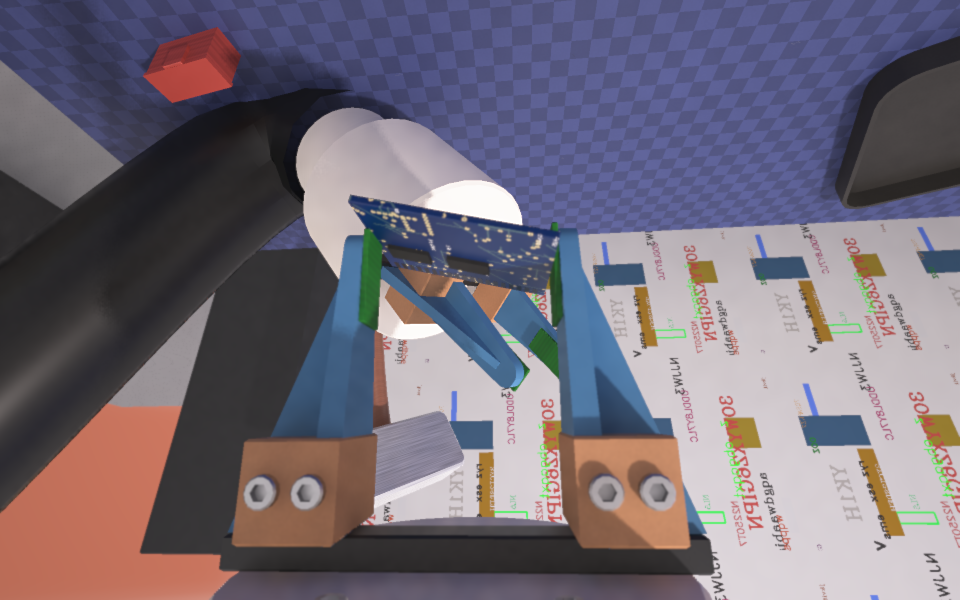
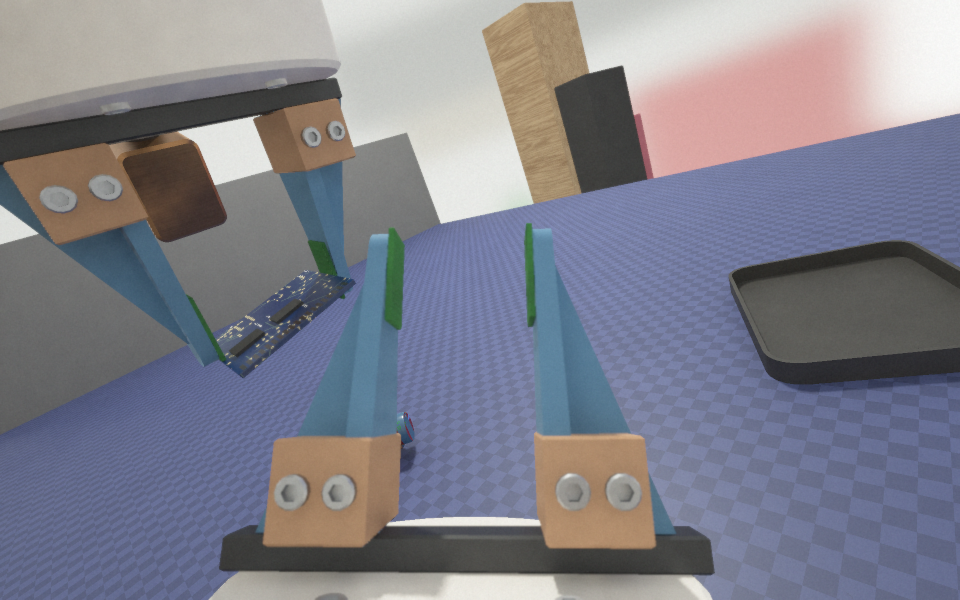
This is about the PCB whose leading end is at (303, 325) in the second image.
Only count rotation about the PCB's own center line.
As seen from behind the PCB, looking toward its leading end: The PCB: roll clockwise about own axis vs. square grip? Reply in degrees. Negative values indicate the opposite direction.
13
